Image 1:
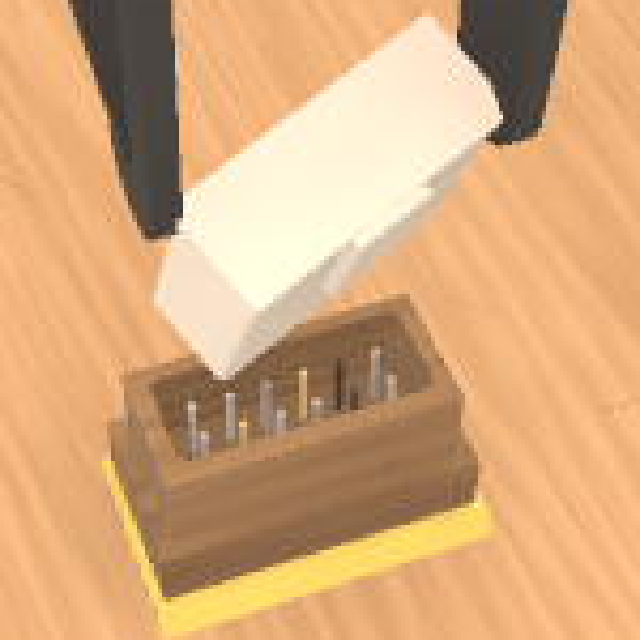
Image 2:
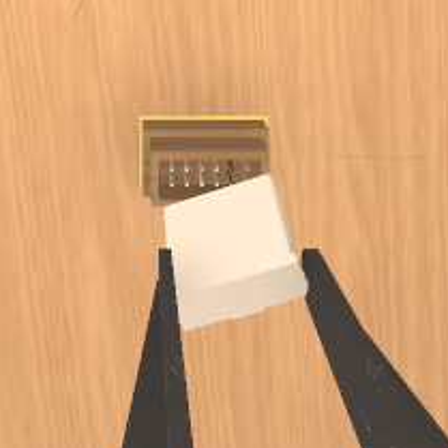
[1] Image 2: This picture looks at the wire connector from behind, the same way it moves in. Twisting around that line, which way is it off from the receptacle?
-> Counterclockwise.
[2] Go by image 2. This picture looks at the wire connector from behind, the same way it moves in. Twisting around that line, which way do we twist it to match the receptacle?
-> Clockwise.
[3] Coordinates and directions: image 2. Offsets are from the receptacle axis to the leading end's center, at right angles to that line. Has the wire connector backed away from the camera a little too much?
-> No
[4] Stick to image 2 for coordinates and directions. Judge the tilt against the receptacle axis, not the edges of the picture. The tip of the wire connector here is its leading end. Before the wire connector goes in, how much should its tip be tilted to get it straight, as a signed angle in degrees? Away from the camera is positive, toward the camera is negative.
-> +24°
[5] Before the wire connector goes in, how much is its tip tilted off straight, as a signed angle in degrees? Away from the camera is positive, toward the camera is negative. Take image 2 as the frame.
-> -24°
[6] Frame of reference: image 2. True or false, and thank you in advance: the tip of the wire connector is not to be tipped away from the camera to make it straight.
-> False
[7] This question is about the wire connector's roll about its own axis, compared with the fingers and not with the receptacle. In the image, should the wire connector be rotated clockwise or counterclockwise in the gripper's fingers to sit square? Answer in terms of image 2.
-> clockwise
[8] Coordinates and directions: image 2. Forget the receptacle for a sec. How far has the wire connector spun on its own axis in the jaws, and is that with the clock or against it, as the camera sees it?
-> 22 degrees against the clock
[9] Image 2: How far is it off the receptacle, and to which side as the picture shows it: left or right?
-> 1 mm to the right
